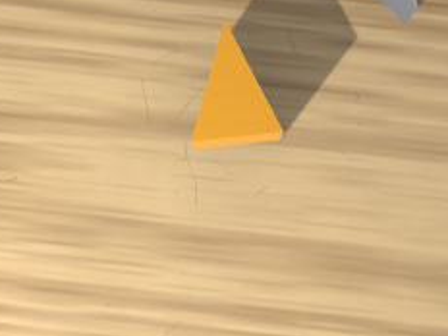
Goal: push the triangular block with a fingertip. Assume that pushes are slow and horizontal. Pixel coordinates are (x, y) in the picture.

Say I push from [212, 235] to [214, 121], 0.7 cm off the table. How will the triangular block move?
It slides, and turns clockwise by about 25° (seen from above).
